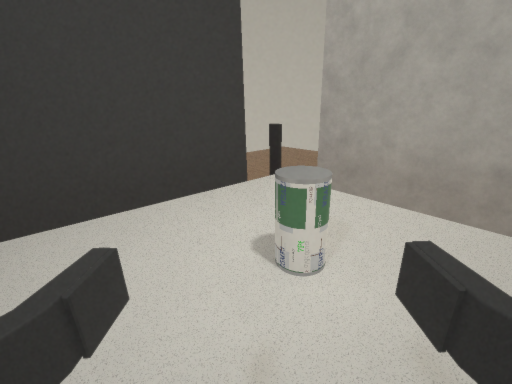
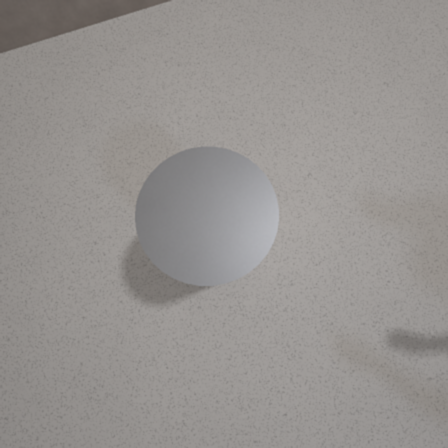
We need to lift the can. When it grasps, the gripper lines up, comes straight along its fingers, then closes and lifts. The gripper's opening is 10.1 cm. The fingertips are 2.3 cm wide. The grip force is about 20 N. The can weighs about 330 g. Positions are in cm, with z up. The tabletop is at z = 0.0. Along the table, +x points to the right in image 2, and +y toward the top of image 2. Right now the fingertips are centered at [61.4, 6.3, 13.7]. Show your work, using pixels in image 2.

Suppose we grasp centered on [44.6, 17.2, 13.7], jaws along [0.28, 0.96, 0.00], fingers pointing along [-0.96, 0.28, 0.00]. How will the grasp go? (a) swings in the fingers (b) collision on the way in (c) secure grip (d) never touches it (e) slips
Open fingertips: [194, 327] and [265, 94]
Their height above the table: 13.7 cm
Way in: clear.
Between the pads: nothing. They close 0.4 cm to the side of it.
Answer: d
